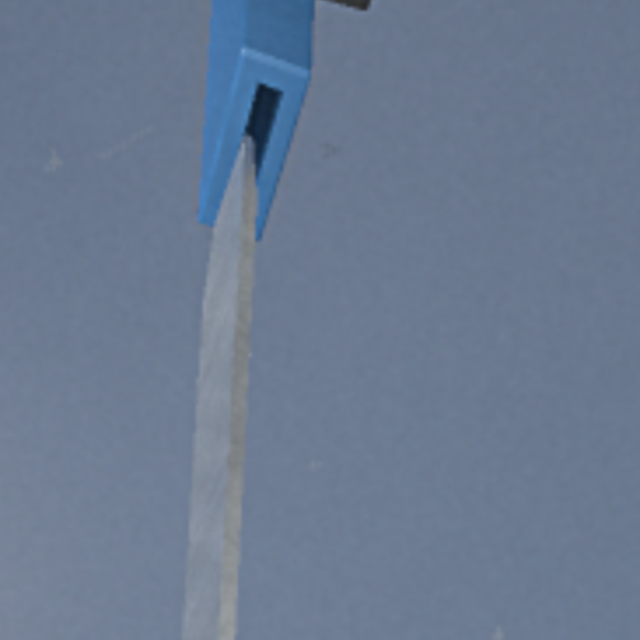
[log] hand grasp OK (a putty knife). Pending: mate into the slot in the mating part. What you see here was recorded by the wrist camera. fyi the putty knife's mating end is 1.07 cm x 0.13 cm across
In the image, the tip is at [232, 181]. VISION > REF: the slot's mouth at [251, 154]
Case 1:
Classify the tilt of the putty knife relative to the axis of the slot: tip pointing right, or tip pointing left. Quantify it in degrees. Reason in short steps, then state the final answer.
Tip at [232, 181]
30 mm back along its center line: [217, 464]
If it were straight, that would be at [217, 464]
The difference has a component of 0.0 px right
At about 12.15 px/mm, that's 0.0 / 12.15 = 0.0 mm
Its tail end leans asin(0.0 / 30) = 0° that way
So: 0°
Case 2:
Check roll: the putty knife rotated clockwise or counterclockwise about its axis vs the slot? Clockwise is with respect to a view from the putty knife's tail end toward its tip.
clockwise
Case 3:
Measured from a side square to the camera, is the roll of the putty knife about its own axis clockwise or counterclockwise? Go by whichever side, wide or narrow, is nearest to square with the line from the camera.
clockwise
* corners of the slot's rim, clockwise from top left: [257, 82], [283, 91], [245, 220], [222, 212]
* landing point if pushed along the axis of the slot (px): [234, 148]
